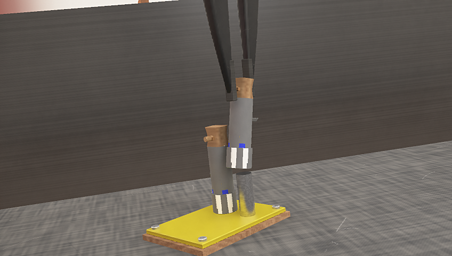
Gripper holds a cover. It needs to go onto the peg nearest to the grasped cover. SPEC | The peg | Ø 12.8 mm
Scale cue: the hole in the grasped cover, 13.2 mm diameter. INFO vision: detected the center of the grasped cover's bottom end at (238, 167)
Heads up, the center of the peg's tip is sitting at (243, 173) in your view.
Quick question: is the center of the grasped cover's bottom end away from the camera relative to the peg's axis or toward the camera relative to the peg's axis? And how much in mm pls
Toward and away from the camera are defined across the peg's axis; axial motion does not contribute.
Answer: Can't tell exactly from this view: probably between 2.0 mm away and 18.0 mm away. I'd look again from closer, or from another side.
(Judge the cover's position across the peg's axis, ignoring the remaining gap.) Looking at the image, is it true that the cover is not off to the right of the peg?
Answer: Yes
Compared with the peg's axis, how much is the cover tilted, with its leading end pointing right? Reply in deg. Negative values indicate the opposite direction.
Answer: -8.5
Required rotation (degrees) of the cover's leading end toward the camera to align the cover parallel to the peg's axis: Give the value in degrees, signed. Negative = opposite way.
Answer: -7.4
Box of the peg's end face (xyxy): [235, 171, 251, 175]
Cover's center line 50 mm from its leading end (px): (241, 107)
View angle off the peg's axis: 77.6°
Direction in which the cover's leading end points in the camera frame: [-0.04, 1.00, -0.01]
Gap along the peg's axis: 4.0 mm
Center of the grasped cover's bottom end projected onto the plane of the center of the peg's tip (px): (239, 172)
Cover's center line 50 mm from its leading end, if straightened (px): (232, 107)
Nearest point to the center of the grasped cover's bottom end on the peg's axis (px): (243, 168)
